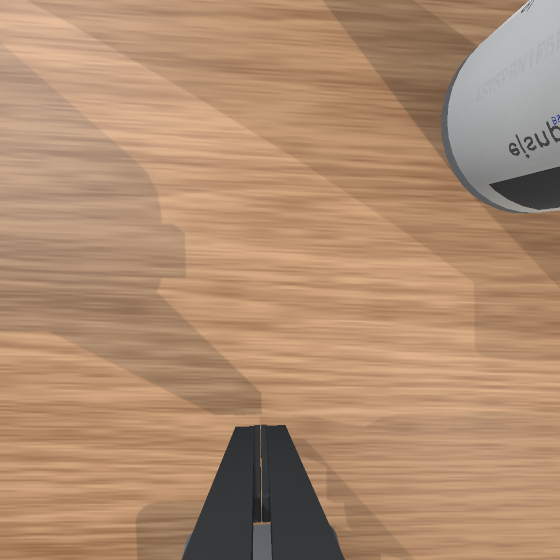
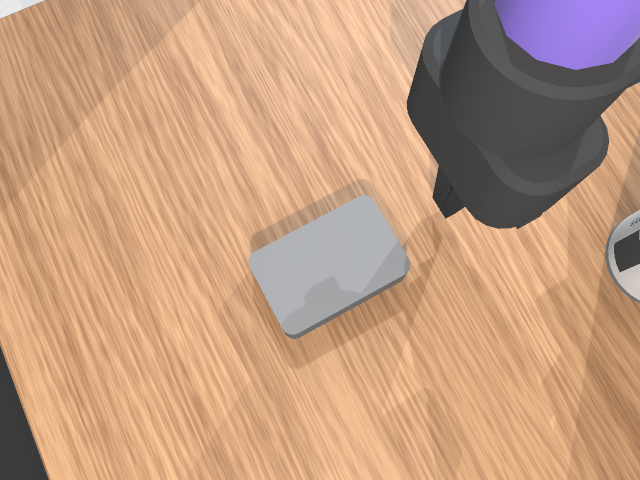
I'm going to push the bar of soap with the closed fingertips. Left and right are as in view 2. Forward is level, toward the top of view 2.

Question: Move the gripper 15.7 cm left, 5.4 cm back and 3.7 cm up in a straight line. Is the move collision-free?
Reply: No
